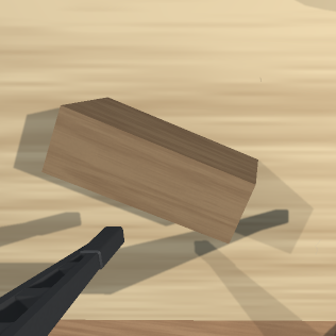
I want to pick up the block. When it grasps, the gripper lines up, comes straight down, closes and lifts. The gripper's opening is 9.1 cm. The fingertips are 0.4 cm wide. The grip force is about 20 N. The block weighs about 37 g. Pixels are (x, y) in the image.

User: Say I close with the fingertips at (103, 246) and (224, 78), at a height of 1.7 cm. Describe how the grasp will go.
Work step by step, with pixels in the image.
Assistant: Way in: clear.
The fingers overlap it by 1.5 cm from their tips.
Width at the pads: 2.7 cm
Once gripped, the pads press on it about 15° from head-on.
Weight: about 37 g
Center of mass: (163, 165), 0.1 cm horizontally from the middle of where it's gripped
The pads can hold that.
Answer: It's held firmly, and lifts cleanly.
